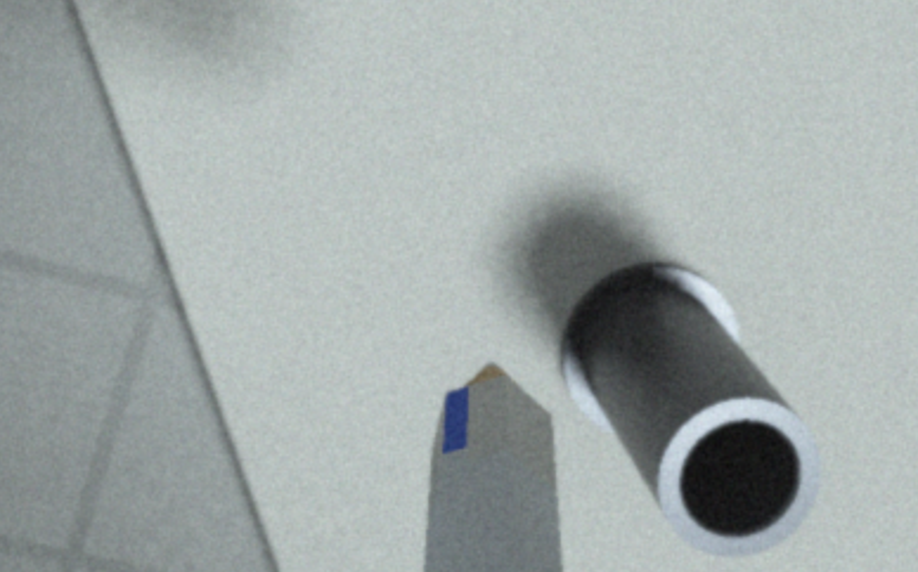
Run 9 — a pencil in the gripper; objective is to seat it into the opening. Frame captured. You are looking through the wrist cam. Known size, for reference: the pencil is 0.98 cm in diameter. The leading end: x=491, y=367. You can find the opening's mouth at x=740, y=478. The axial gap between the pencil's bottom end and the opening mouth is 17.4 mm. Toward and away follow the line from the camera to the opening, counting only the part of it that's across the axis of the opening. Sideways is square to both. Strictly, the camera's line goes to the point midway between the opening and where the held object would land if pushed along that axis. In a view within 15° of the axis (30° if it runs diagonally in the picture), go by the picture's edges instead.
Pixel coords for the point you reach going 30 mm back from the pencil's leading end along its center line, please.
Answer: x=491, y=533

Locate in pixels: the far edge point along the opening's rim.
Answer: x=767, y=524

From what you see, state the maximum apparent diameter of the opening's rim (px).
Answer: 118 px

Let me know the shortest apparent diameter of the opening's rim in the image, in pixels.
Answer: 106 px

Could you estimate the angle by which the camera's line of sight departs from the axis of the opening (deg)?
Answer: 29 deg

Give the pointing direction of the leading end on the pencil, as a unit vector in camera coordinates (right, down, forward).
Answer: [0.00, -0.22, 0.97]

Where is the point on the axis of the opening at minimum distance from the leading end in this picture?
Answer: x=797, y=559

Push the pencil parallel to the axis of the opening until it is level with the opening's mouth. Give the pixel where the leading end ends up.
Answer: x=459, y=300

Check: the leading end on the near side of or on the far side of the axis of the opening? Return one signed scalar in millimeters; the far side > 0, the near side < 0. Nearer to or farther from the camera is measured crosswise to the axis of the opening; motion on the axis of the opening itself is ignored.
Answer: -30.5

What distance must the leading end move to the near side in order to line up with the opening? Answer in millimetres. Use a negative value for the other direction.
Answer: -30.5

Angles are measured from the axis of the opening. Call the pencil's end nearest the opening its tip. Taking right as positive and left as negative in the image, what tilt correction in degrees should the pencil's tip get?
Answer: -9°

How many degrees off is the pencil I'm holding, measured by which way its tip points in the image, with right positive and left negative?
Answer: 9°

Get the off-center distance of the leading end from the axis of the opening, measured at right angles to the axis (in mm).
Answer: 33.5 mm

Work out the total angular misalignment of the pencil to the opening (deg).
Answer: 10 deg
